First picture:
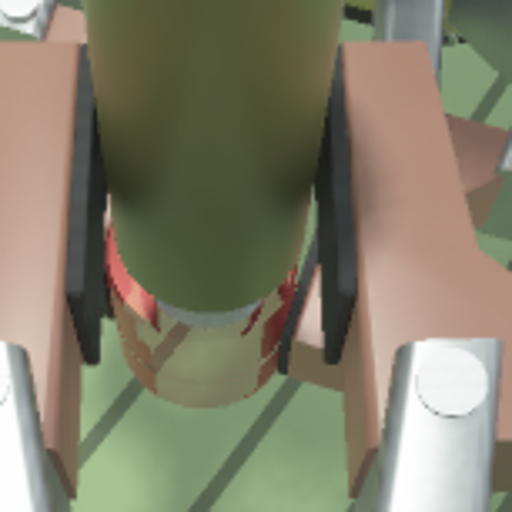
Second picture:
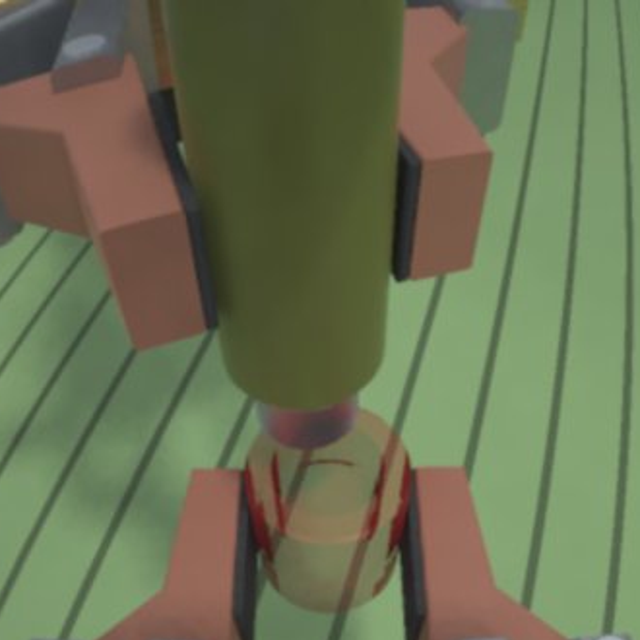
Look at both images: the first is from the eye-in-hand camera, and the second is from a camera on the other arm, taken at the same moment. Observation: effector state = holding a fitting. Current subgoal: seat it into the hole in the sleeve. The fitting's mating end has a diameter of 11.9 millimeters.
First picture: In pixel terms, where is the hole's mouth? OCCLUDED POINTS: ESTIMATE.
(201, 249)
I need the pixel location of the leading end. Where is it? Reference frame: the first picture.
(208, 273)
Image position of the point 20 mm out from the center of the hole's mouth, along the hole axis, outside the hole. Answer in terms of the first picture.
(199, 154)
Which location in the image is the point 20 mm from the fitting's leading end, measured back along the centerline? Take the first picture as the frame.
(210, 178)
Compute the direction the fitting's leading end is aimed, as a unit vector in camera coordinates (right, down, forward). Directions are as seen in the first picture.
[-0.03, 0.59, 0.81]
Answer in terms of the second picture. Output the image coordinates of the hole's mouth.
(327, 466)
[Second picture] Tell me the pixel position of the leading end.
(307, 409)
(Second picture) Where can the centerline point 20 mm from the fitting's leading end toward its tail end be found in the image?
(299, 282)
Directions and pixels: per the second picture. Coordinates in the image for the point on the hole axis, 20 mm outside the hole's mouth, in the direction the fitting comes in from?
(326, 355)
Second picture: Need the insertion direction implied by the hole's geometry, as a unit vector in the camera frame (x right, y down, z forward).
[-0.02, 0.54, 0.84]
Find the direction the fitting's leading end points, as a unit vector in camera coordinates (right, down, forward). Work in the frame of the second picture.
[-0.01, 0.55, 0.83]
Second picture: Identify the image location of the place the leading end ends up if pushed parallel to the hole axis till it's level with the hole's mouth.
(308, 435)
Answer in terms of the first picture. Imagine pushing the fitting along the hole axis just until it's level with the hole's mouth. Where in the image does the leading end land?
(208, 294)
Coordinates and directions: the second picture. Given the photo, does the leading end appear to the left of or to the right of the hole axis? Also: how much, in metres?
0.002 m left
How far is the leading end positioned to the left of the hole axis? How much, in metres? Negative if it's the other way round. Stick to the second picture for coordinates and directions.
0.002
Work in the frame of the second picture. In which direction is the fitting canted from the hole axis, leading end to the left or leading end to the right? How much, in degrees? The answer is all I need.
1 deg right
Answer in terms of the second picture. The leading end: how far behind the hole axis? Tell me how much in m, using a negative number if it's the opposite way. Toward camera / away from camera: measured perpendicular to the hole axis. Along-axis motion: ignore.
0.005
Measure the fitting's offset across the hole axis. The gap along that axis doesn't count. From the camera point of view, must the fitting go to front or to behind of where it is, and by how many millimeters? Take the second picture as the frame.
To front, 5 mm
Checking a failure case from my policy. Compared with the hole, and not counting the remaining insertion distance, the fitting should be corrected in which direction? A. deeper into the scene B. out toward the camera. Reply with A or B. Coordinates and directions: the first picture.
A
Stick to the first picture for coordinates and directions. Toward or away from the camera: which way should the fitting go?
Away from the camera
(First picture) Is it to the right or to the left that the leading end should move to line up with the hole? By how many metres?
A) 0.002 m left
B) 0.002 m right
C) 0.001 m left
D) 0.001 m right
C
